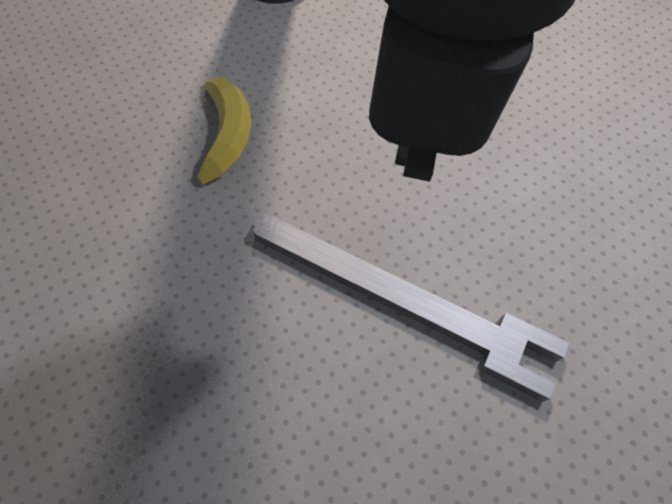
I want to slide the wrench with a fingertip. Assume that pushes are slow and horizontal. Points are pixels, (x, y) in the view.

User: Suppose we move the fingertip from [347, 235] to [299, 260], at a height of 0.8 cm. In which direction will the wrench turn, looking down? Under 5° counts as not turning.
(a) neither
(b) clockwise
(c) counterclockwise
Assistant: c

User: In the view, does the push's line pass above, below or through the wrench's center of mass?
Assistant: Above it
